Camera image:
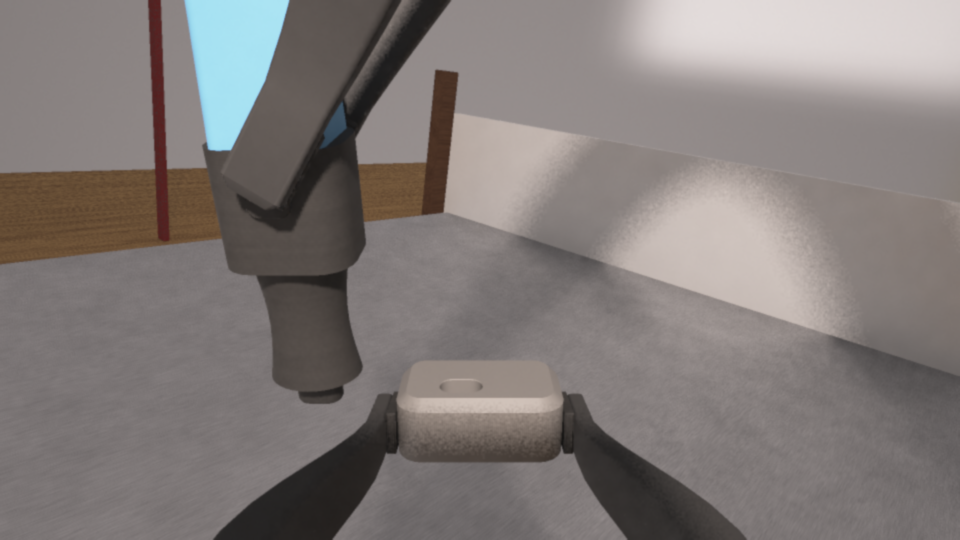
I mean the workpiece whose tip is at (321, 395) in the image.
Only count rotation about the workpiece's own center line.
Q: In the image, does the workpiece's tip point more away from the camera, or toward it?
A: away
